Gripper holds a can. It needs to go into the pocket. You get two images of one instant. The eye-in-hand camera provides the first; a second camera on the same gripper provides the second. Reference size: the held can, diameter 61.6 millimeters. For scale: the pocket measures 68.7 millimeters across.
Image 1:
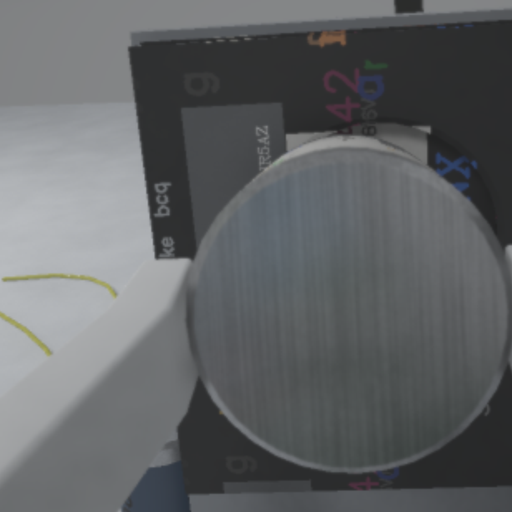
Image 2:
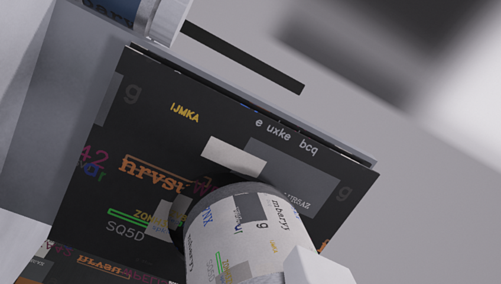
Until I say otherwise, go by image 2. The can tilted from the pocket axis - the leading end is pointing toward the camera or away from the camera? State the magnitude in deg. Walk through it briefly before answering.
Leading end at (240, 226)
30 mm back along its center line: (252, 270)
If it were straight, that would be at (243, 266)
The difference has a component of 4.9 px away from the camera
At about 1.64 px/mm, that's 4.9 / 1.64 = 3.0 mm
Its back end leans asin(3.0 / 30) = 6° that way, so its leading end points toward the camera
So: toward, 6°

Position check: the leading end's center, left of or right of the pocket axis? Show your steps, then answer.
Leading end at (240, 226), pocket at (228, 225)
Gap along the axis ≈ 9.9 mm
Pushed straight in, it lands at (239, 215)
Its miss has a component of 12.0 px right
Scale that way ≈ 1.75 px/mm
Offset = 12.0 / 1.75 = 6.9 mm
So: right

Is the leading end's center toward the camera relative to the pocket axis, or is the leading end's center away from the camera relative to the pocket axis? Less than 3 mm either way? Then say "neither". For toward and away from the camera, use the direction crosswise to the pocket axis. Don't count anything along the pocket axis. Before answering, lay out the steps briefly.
Image 2: leading end at (240, 226), pocket at (228, 225)
Image 1: leading end at (347, 243), pocket at (379, 237)
Let g be the gap along the axis, d the offset away from image 2's camera, and s the offset to the right in image 2
s ≈ 6.9 mm
In image 2 it looks 0.4 mm out along the axis: 0.61 g + 0.8 d - 0.02 s = 0.4
In image 1 it looks -9.1 mm across the axis (right is positive): 0.9 d - 0.44 s = -9.1
Solving: g = 9.7 mm, d = -6.7 mm
So: toward

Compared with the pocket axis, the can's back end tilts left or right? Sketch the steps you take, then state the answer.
Leading end at (240, 226)
30 mm back along its center line: (252, 270)
If it were straight, that would be at (243, 266)
The difference has a component of 9.4 px right
At about 2.14 px/mm, that's 9.4 / 2.14 = 4.4 mm
Its back end leans asin(4.4 / 30) = 8° that way, so its leading end points left
So: right
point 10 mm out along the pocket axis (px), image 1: (381, 250)
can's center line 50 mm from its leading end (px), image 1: (348, 287)
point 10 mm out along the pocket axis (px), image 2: (228, 237)
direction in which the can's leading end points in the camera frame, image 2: [-0.22, -0.48, 0.85]
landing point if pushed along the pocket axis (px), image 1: (347, 231)

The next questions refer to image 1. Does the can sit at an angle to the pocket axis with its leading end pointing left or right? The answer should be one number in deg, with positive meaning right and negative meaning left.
-1

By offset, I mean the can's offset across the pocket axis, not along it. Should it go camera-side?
No.

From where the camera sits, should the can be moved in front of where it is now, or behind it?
behind
